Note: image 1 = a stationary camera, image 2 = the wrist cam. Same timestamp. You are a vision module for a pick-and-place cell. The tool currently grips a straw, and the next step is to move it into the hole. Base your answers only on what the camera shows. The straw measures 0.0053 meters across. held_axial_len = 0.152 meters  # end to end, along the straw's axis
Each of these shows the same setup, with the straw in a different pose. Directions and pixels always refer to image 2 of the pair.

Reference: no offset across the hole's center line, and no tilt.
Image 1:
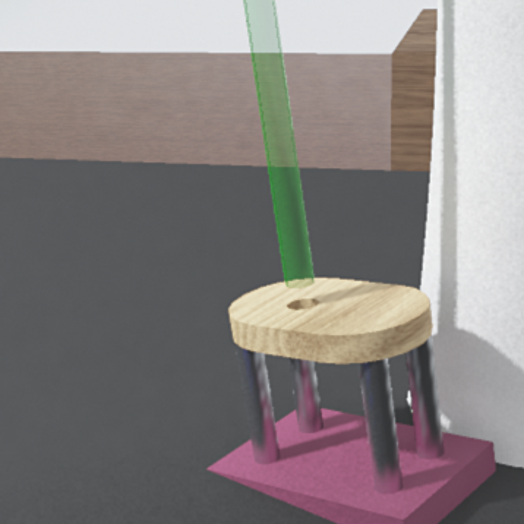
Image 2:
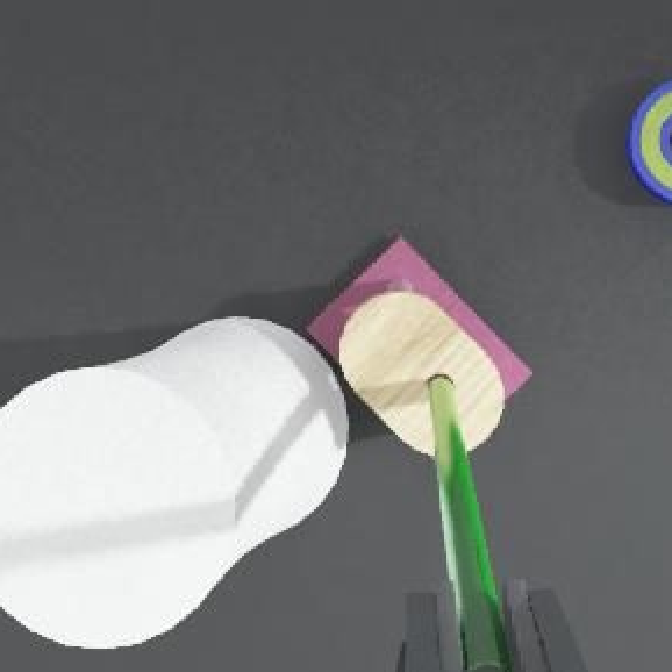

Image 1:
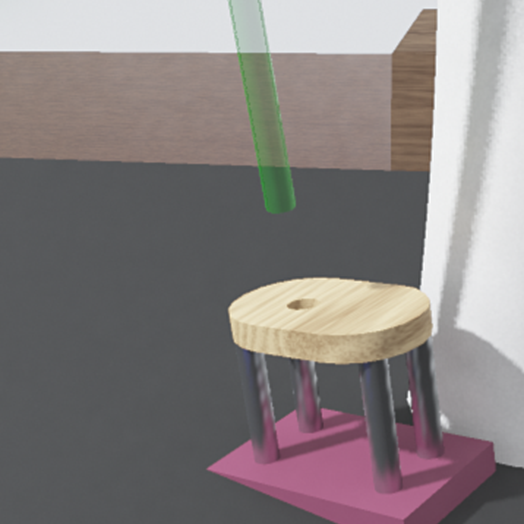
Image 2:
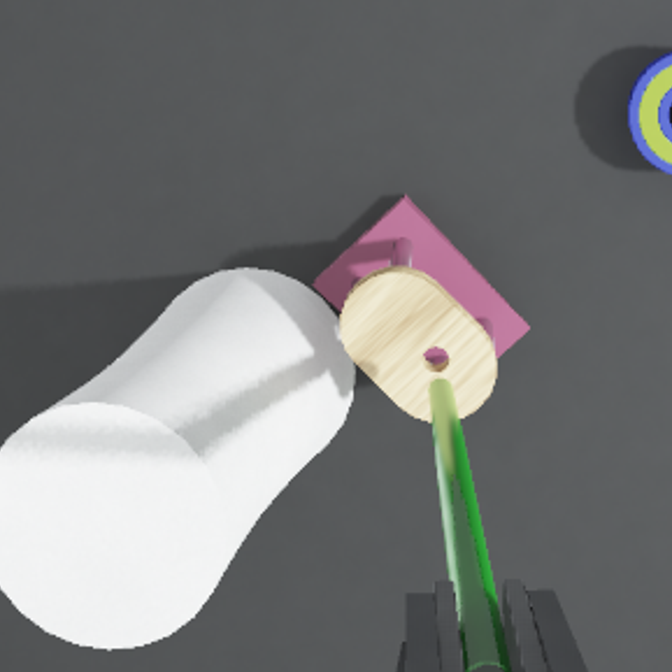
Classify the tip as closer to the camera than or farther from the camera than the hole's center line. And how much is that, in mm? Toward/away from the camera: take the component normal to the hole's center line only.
0.0 mm

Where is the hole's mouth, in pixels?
(435, 359)

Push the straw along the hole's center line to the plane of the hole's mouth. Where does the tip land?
(442, 360)

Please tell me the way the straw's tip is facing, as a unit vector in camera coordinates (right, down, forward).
[-0.02, -0.06, 1.00]

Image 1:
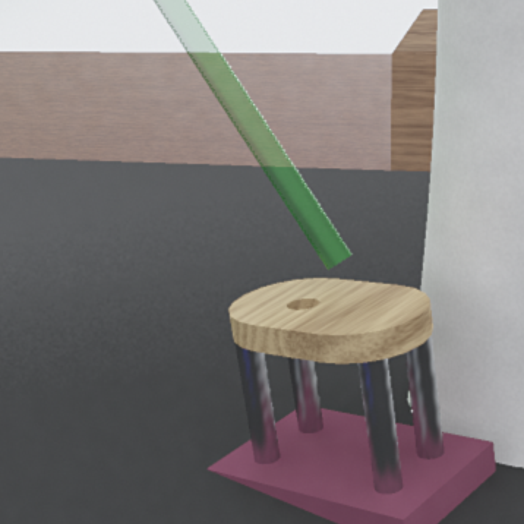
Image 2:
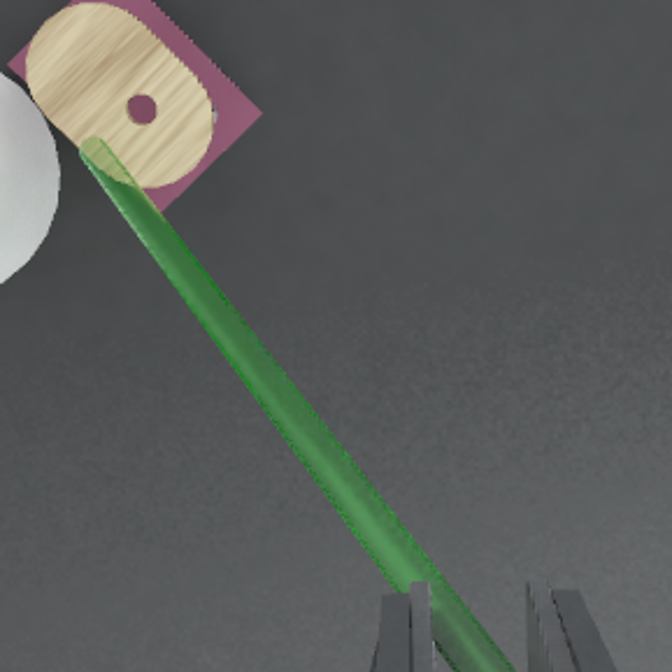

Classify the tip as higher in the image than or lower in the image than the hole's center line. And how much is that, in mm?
lower, 7.0 mm

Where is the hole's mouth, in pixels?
(141, 109)

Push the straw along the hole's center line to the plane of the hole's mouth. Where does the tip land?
(95, 147)

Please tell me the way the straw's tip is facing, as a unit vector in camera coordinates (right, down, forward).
[-0.47, -0.42, 0.78]

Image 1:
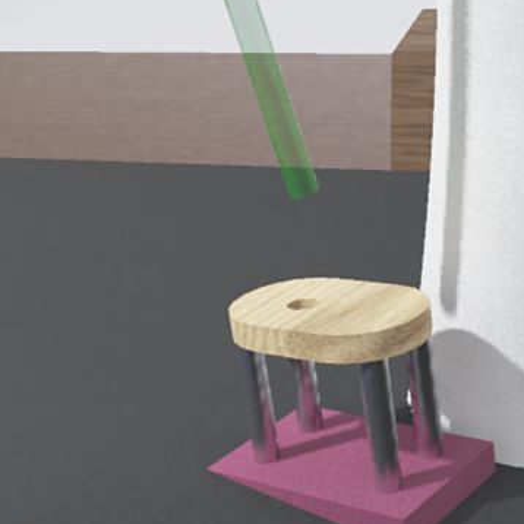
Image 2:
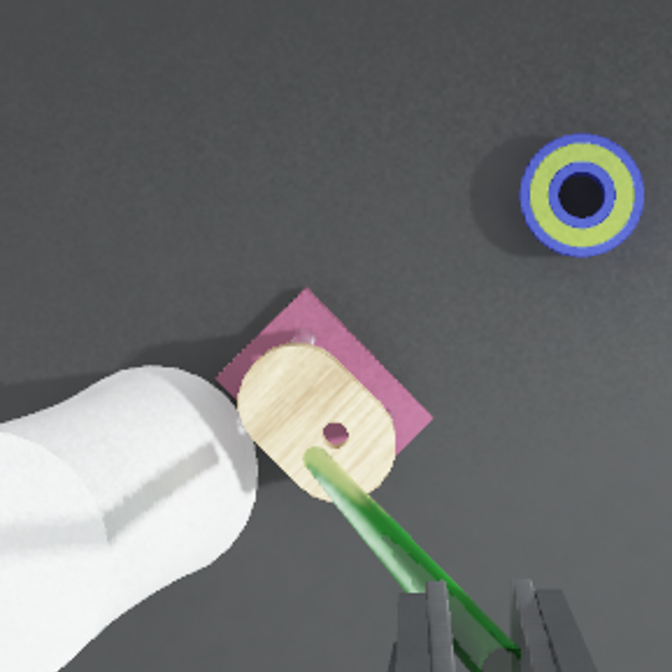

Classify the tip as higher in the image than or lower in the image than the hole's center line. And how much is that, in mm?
lower, 0.5 mm

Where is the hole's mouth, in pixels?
(335, 435)

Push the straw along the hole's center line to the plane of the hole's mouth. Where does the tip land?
(321, 437)

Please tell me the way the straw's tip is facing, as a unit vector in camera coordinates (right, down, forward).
[-0.20, 0.04, 0.98]
